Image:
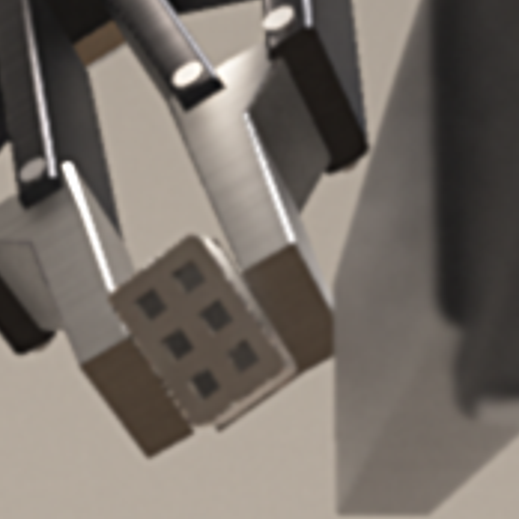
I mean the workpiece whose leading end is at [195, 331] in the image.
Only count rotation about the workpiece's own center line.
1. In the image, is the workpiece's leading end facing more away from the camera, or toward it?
Toward
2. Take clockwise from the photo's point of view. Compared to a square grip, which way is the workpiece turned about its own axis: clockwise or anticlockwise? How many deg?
Anticlockwise, 6 degrees
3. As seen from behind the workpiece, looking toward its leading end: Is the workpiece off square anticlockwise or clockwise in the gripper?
Clockwise
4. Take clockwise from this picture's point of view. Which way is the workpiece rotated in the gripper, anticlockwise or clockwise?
Anticlockwise
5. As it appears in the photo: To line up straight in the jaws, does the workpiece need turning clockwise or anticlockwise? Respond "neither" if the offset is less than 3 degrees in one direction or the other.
Clockwise
